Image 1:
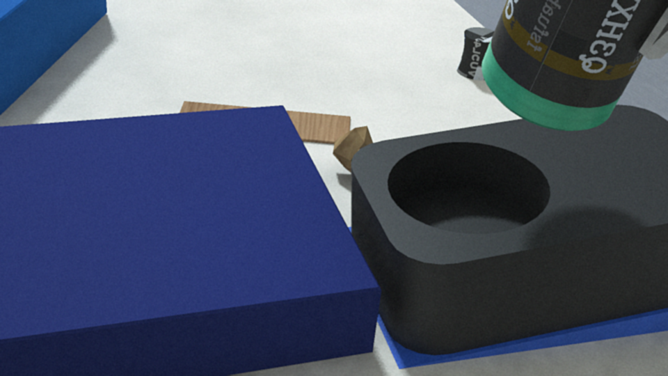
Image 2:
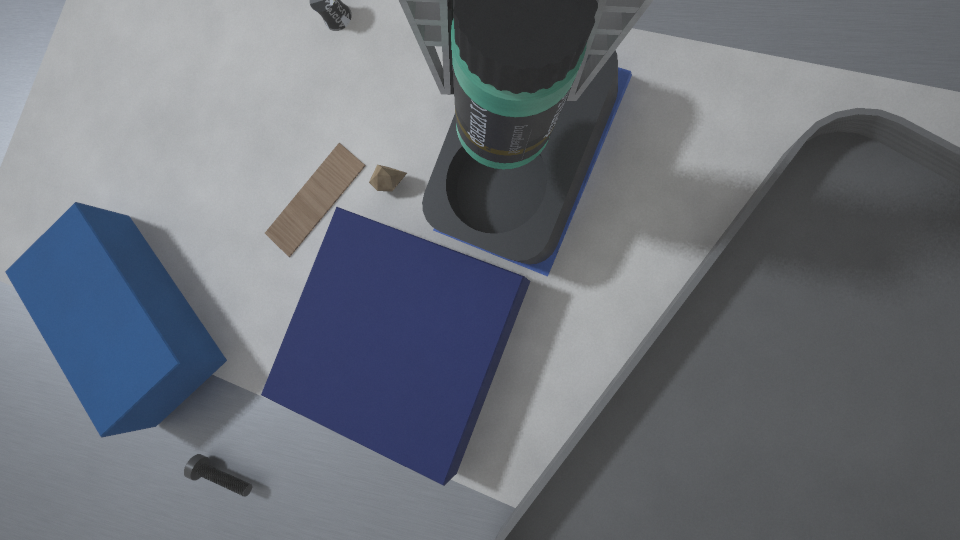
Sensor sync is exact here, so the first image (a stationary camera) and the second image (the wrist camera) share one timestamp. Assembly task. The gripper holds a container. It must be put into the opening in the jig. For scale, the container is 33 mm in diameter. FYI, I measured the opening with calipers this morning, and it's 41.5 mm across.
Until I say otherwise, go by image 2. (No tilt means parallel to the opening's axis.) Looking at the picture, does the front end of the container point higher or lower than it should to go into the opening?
lower
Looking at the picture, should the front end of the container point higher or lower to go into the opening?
higher
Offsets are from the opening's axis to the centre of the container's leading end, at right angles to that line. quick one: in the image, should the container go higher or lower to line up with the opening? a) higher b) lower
b
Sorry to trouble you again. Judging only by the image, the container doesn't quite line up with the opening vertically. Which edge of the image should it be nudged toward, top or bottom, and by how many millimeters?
Bottom, 14 mm
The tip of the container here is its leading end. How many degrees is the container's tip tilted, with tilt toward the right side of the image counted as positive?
-16°
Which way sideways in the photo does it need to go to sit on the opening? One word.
left
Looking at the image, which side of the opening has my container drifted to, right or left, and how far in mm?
Right, 9 mm
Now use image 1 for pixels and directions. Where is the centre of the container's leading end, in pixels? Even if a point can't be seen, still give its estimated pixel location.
(544, 90)
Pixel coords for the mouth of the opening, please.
(468, 184)
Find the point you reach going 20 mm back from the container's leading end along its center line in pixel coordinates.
(576, 22)
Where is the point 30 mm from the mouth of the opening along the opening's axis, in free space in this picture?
(477, 80)
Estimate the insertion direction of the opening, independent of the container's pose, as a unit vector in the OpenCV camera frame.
[0.01, 0.82, 0.57]
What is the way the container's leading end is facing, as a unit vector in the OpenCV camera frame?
[-0.21, 0.69, 0.69]
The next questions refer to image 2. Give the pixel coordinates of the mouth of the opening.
(495, 181)
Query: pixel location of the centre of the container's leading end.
(503, 124)
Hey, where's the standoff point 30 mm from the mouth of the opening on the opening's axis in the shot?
(475, 164)
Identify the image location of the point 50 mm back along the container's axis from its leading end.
(516, 50)
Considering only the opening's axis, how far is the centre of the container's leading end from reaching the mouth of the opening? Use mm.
26 mm
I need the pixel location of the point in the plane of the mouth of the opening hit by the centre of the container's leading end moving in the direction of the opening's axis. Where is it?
(517, 145)
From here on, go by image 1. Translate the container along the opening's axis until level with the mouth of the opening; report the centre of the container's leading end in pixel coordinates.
(532, 180)
